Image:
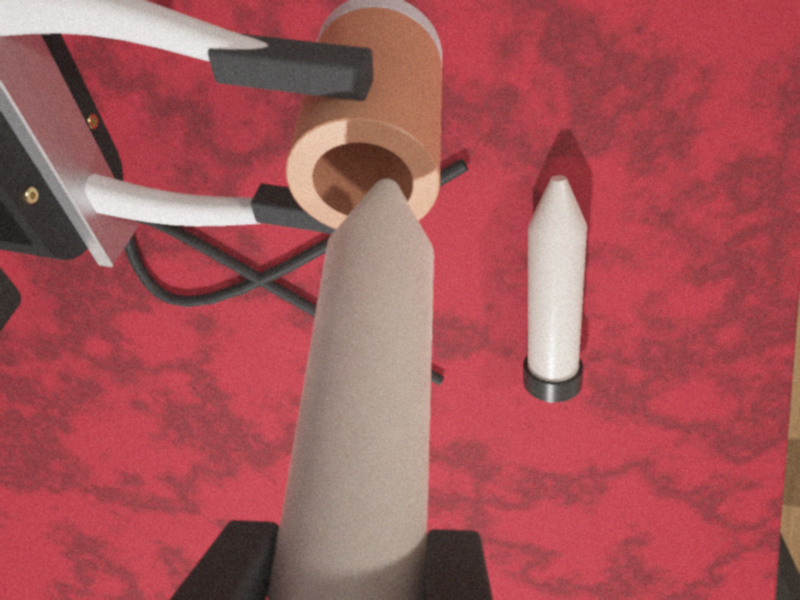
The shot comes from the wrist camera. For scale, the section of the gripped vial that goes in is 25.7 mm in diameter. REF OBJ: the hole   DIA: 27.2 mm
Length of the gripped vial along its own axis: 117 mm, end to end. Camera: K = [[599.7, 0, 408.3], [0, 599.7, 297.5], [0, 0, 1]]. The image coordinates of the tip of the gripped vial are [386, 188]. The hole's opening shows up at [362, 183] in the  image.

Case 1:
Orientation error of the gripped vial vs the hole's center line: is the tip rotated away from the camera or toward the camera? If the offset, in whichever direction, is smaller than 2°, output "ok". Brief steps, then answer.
If it were straight, the gripped vial would be seen about 43° from end-on
It's seen about 43° from end-on
Its rear end leans 43 - 43 = 0°
=> ok
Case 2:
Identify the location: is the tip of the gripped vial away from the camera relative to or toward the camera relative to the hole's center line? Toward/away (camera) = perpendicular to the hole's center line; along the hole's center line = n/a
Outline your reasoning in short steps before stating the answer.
Tip at [386, 188], hole at [362, 183]
Gap along the axis ≈ 2.6 mm
Pushed straight in, it lands at [387, 181]
Its miss has a component of 4.9 px toward the camera
Scale that way ≈ 2.81 px/mm
Offset = 4.9 / 2.81 = 1.7 mm
=> toward
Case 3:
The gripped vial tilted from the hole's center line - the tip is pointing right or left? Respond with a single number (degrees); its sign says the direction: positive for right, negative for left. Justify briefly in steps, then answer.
Tip at [386, 188]
50 mm back along its center line: [371, 349]
If it were straight, that would be at [371, 349]
The difference has a component of 0.0 px left
At about 4.69 px/mm, that's 0.0 / 4.69 = 0.0 mm
Its rear end leans asin(0.0 / 50) = 0° that way
=> 0
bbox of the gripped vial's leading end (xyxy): [374, 179, 398, 197]
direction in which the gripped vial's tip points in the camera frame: [0.04, -0.80, 0.60]
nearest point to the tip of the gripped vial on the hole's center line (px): [362, 190]
